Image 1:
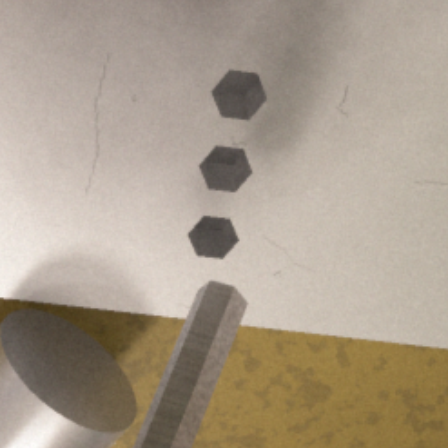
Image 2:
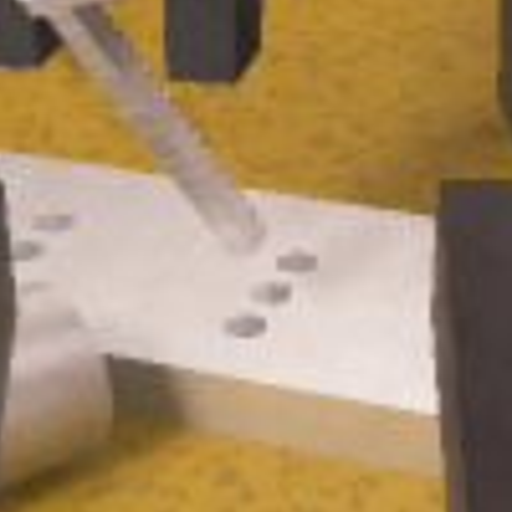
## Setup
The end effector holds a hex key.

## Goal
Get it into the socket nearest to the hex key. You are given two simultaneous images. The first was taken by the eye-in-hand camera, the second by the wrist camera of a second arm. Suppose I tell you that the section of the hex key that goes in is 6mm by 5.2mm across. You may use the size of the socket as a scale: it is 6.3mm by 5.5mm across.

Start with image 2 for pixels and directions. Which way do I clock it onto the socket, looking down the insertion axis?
Clockwise
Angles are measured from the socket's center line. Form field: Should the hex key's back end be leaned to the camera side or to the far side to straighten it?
The back end should be leaned 20° to the far side.
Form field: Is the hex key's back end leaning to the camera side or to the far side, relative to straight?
The back end leans 20° to the camera side.
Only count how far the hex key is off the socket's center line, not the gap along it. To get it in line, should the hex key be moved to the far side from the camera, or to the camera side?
To the far side from the camera, 0.8 mm.
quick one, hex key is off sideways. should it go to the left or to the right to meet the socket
to the left
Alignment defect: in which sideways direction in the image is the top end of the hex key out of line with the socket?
Left
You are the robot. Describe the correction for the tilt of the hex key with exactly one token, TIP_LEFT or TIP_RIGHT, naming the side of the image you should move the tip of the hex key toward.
TIP_LEFT
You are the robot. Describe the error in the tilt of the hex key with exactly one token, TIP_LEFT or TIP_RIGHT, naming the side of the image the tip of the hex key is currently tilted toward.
TIP_RIGHT
